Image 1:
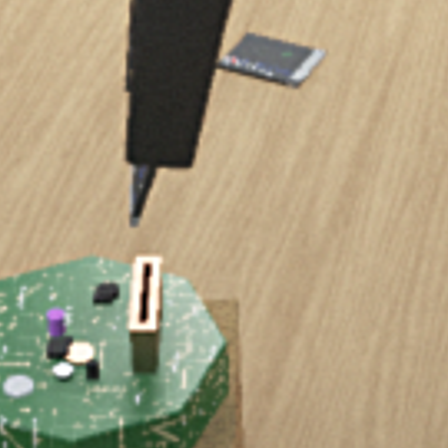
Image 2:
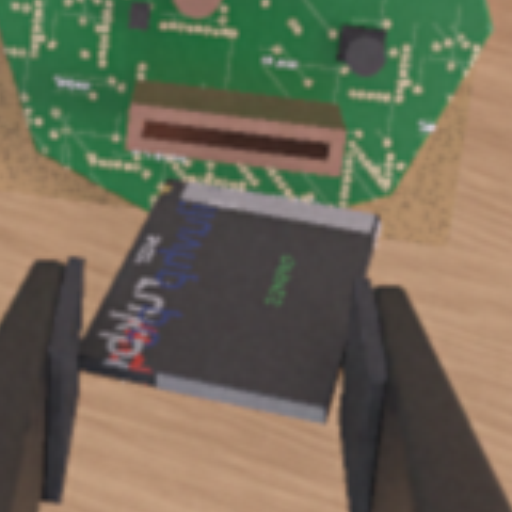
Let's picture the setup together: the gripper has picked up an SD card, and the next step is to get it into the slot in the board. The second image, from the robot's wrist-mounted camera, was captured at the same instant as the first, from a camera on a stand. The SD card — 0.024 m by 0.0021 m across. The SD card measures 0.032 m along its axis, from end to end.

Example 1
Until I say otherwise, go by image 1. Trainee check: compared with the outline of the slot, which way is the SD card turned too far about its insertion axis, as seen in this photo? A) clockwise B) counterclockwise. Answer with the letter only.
B
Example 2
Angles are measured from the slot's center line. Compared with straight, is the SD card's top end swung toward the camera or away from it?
The top end is swung toward the camera.
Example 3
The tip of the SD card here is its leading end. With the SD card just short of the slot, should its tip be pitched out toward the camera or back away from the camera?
Out toward the camera
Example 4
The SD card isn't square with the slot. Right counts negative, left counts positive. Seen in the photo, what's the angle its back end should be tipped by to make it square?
15°
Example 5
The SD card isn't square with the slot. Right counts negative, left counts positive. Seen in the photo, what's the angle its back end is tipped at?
-15°
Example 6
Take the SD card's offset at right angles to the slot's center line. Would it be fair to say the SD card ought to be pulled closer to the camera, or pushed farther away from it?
pulled
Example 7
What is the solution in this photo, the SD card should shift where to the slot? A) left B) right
B
